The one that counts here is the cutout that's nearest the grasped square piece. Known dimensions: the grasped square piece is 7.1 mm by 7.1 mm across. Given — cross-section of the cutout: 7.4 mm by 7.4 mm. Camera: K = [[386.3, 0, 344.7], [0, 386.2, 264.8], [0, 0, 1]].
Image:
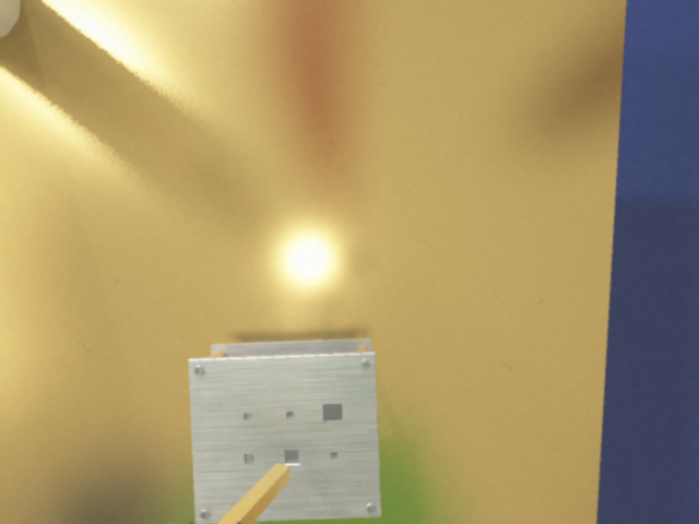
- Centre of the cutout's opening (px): [291, 457]
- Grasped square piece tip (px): [283, 471]
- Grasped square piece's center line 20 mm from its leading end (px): [260, 497]
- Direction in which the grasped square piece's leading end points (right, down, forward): [0.36, -0.05, 0.93]
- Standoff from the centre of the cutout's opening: 18.4 mm
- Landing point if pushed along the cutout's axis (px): [289, 452]

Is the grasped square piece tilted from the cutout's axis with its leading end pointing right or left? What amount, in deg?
19° right

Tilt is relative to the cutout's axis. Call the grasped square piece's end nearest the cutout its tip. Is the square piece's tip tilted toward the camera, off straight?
Yes.

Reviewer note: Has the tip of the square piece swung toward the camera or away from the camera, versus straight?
The tip has swung 8° toward the camera.

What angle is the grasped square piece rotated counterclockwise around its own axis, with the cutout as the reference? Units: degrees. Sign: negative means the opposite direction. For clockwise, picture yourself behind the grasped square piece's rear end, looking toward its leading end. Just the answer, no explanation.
-2

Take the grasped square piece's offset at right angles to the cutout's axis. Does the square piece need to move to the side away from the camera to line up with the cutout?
Yes
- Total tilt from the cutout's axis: 21°
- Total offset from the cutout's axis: 3.1 mm
